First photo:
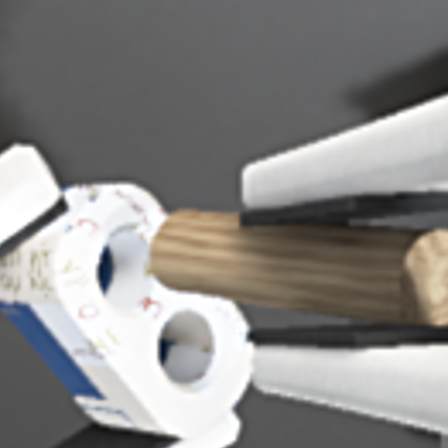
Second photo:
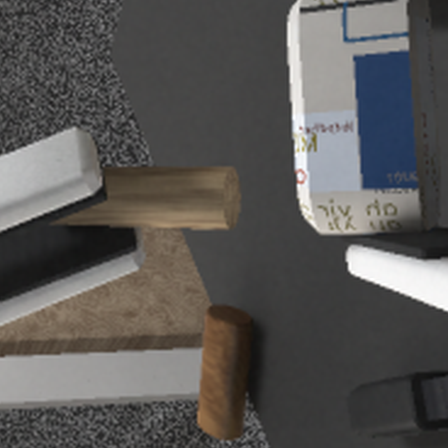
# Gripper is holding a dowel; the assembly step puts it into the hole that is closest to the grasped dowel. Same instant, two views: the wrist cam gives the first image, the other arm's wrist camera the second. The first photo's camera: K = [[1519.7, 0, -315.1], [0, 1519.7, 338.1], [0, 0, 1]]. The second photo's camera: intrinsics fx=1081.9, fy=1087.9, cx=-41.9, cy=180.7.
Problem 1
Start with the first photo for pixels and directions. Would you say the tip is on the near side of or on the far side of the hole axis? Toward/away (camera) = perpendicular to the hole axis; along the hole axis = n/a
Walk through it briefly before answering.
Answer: The first photo: tip at (181, 251), hole at (133, 270)
The second photo: tip at (231, 198), hole at (309, 167)
Let g be the gap along the axis, d the offset away from the first photo's camera, and s the offset downward in the first photo
s ≈ -2.7 mm
In the first photo it looks 5.9 mm out along the axis: 0.65 g + 0.76 d + 0.01 s = 5.9
In the second photo it looks 13.0 mm out along the axis: 0.97 g - 0.17 d + 0.19 s = 13.0
Solving: g = 13.3 mm, d = -3.6 mm
Answer: near side
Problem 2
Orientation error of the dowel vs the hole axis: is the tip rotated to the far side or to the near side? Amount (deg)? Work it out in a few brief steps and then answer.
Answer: Tip at (181, 251)
30 mm back along its center line: (373, 273)
If it were straight, that would be at (373, 254)
The difference has a component of 2.1 px to the far side
At about 6.48 px/mm, that's 2.1 / 6.48 = 0.3 mm
Its back end leans asin(0.3 / 30) = 1° that way, so its tip points to the near side
Answer: 1° to the near side
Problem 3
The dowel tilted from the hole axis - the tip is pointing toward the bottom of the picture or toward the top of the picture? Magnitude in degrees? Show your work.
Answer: Tip at (181, 251)
30 mm back along its center line: (373, 273)
If it were straight, that would be at (373, 254)
The difference has a component of 19.1 px toward the bottom of the picture
At about 8.99 px/mm, that's 19.1 / 8.99 = 2.1 mm
Its back end leans asin(2.1 / 30) = 4° that way, so its tip points toward the top of the picture
Answer: 4° up
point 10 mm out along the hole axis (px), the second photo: (250, 170)
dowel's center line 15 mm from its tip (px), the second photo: (149, 196)
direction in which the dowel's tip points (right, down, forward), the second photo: [0.87, 0.01, -0.50]
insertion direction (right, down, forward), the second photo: [0.84, -0.05, -0.54]
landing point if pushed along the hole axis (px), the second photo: (310, 195)
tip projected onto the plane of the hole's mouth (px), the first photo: (112, 250)
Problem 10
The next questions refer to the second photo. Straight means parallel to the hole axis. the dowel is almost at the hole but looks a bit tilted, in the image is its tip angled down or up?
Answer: its tip is angled down.
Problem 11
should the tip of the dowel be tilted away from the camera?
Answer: no
